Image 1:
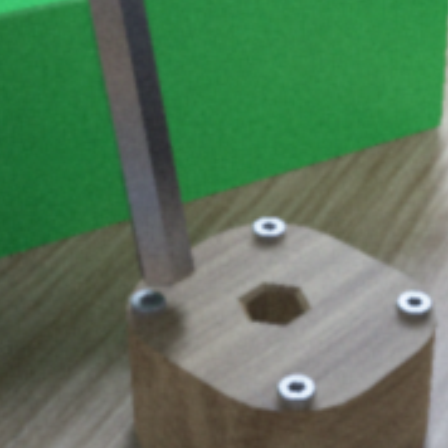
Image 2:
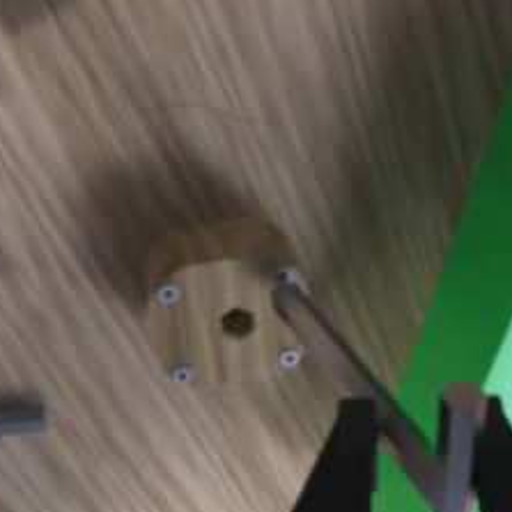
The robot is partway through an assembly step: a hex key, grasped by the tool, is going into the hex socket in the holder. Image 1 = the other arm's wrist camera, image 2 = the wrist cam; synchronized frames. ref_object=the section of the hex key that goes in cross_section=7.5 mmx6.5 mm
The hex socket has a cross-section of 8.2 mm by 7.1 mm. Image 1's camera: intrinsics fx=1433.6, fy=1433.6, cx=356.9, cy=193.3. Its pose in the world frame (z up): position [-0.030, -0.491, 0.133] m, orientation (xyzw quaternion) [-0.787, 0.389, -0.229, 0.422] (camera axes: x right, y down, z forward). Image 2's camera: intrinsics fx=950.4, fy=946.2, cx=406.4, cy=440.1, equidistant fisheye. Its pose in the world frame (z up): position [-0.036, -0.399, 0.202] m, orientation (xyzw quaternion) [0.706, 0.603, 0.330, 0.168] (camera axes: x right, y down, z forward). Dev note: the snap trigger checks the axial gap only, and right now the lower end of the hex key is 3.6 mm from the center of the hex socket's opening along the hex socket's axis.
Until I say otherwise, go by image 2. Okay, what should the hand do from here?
Tilt the hex key's tail end 14° left and 5° to the near side, pivoting on its leading end. Move the hex key 11.8 mm left and 7.0 mm to the far side. Then slide it straight in.
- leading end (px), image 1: (168, 276)
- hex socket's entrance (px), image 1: (274, 303)
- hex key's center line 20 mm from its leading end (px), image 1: (139, 130)
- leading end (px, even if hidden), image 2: (282, 293)
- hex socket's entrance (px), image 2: (236, 323)
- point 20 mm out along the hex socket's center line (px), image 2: (248, 374)
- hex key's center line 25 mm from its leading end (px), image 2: (333, 355)
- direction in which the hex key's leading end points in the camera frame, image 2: [-0.50, -0.61, 0.61]
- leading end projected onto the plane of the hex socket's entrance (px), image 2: (280, 285)
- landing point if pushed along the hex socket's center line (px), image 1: (169, 299)
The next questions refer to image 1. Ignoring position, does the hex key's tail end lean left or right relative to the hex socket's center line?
left
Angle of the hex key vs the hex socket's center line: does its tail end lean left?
yes
